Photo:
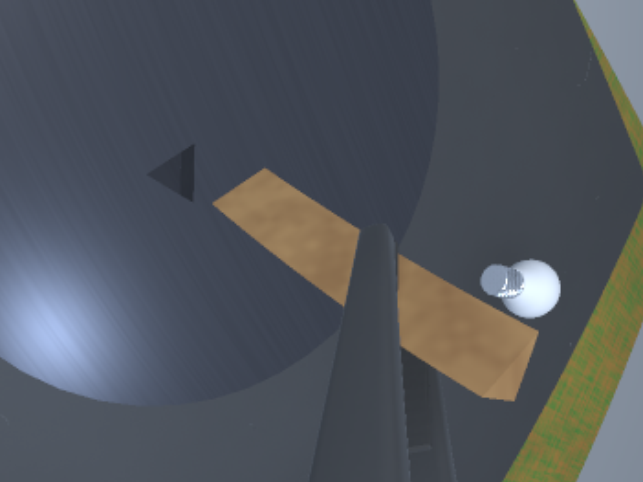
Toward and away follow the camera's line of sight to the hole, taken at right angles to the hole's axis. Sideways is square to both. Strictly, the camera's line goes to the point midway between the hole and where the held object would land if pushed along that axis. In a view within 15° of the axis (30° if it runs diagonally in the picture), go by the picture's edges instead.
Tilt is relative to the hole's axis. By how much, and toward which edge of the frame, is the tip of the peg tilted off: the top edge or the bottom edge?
11° toward the top edge
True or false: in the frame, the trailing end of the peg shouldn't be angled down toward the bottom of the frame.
True
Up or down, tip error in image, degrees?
Up 11°
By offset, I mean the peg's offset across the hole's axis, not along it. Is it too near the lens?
Yes
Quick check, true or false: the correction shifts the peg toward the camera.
False
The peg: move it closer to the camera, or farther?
Farther
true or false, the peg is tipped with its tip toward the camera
true
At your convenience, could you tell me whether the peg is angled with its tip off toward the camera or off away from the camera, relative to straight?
Toward
